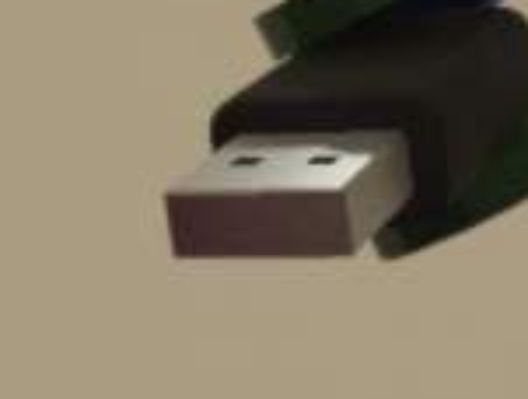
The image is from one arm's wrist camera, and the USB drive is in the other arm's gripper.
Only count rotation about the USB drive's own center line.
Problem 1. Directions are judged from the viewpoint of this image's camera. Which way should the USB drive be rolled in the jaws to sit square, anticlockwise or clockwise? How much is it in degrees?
23.2° anticlockwise

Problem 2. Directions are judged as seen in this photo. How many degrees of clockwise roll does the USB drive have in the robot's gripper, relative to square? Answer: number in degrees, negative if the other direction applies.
23.2
